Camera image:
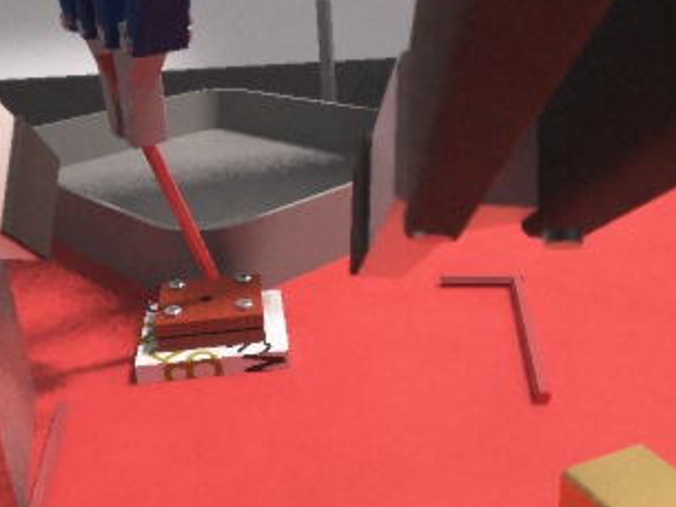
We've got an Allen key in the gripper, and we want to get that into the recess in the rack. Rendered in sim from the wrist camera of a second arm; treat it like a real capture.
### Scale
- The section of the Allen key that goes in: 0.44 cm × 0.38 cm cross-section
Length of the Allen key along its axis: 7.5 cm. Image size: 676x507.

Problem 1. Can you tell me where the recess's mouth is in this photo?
(204, 299)
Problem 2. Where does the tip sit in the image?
(212, 278)
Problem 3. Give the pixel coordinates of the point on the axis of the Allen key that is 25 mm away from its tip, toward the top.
(180, 211)
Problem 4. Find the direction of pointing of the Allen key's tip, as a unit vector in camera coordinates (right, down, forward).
[0.34, 0.80, 0.49]
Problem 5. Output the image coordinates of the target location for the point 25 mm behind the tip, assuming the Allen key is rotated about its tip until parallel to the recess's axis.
(203, 201)
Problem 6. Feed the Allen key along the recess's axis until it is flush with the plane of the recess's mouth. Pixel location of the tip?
(215, 298)
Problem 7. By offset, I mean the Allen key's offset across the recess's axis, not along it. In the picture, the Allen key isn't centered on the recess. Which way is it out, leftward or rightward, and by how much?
Rightward, 3.4 mm
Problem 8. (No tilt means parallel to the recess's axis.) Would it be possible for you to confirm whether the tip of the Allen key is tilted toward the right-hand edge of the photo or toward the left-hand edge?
It is tilted toward the right-hand edge.
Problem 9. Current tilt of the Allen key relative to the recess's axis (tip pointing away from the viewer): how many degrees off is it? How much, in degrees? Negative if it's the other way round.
7
